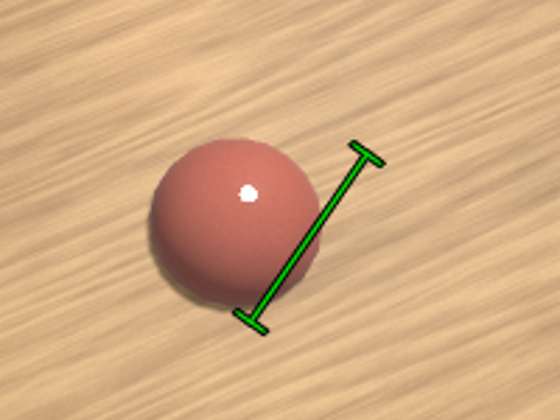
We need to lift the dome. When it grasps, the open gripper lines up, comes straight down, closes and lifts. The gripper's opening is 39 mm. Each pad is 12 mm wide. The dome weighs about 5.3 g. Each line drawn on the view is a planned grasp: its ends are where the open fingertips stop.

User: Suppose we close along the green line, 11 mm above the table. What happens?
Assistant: It slips out of the fingers as they lift.
